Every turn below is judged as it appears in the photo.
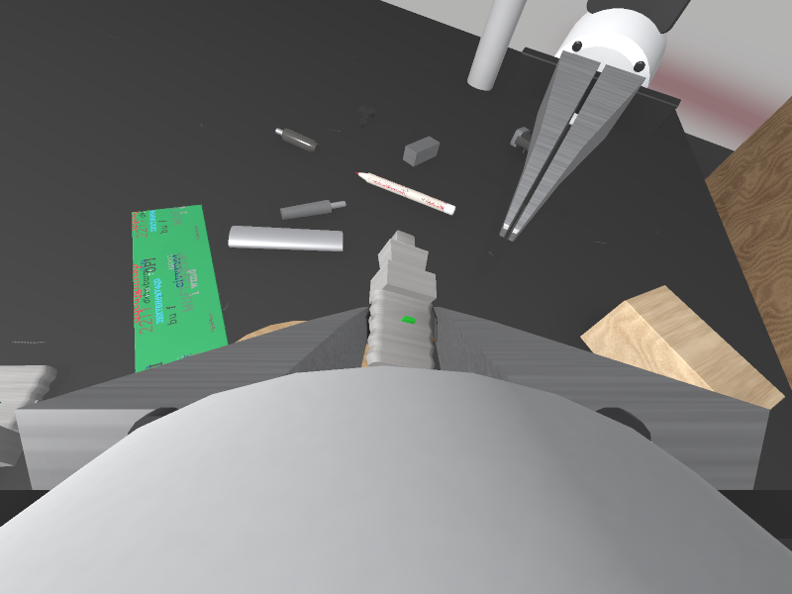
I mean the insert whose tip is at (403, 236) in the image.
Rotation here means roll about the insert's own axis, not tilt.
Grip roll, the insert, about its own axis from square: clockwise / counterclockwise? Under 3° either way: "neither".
Clockwise

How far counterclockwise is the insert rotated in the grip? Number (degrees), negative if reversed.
-28
